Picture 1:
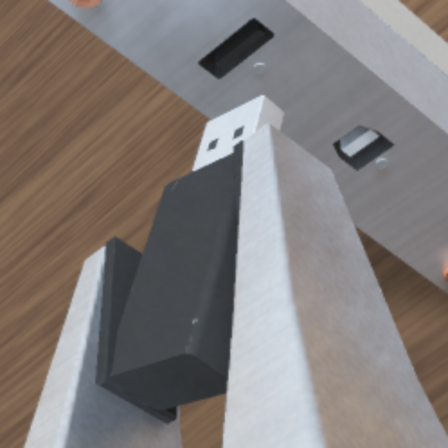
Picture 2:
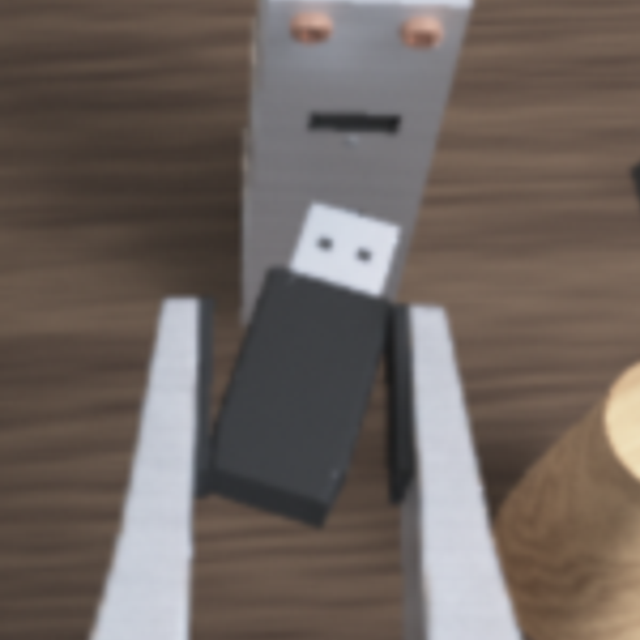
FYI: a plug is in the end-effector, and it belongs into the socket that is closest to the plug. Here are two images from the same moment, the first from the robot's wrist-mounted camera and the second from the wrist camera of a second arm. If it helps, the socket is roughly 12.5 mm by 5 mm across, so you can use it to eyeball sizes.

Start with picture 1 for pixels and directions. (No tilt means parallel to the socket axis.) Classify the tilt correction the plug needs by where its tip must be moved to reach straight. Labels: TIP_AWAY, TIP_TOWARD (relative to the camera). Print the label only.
TIP_AWAY
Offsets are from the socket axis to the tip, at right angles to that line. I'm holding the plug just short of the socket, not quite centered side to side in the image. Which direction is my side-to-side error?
Rightward.
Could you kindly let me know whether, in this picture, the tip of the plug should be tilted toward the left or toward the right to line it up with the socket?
The tip should be tilted toward the left.
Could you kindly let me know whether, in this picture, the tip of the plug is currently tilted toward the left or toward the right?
The tip is tilted toward the right.
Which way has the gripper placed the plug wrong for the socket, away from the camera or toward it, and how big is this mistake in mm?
Away from the camera, 1 mm.
